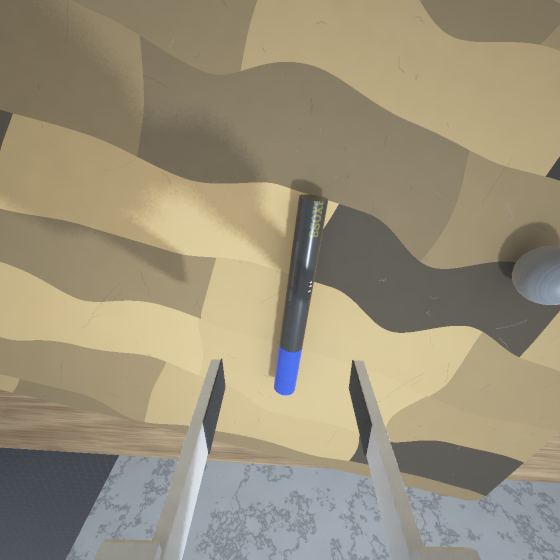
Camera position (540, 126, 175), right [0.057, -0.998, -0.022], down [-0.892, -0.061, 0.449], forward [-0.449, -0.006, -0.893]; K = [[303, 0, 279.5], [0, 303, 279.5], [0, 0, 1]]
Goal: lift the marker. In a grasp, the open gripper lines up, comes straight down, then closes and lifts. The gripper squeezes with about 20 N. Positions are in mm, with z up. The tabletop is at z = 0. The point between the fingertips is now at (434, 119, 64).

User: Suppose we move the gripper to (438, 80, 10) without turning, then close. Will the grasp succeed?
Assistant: No.

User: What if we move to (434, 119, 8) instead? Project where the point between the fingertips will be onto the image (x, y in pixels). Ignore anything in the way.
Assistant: (287, 311)

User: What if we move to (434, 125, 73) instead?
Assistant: (273, 387)
